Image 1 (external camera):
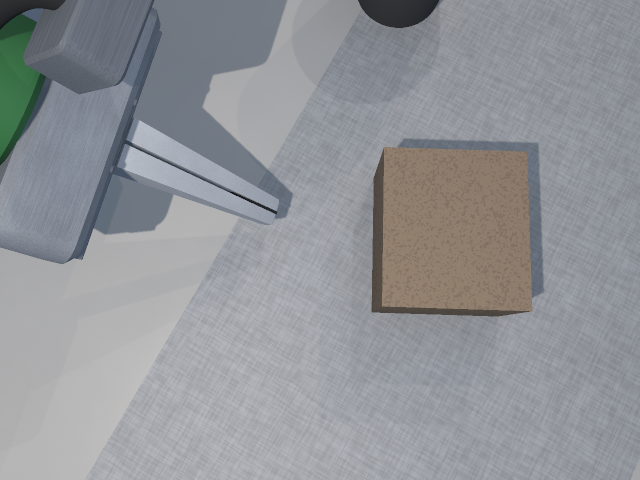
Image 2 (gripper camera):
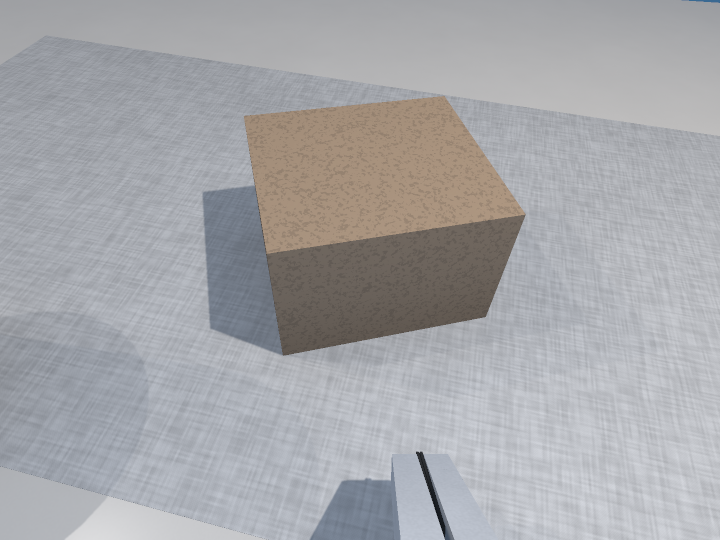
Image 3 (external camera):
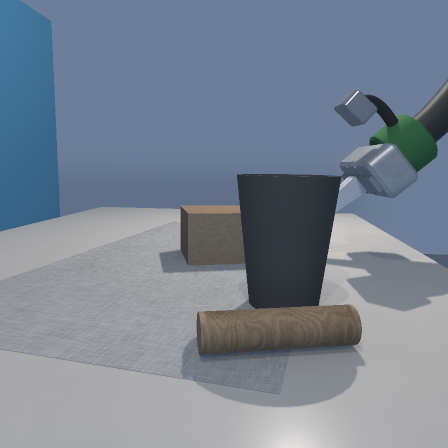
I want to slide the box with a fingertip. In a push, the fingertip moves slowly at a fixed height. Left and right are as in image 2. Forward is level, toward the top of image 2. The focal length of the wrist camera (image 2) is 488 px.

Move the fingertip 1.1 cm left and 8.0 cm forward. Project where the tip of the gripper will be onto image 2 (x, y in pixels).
(375, 261)

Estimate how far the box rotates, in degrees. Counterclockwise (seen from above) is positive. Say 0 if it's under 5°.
0

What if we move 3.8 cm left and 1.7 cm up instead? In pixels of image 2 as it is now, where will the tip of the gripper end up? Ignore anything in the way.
(282, 440)

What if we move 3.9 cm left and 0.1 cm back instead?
(285, 466)

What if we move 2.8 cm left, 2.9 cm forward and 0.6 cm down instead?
(327, 384)
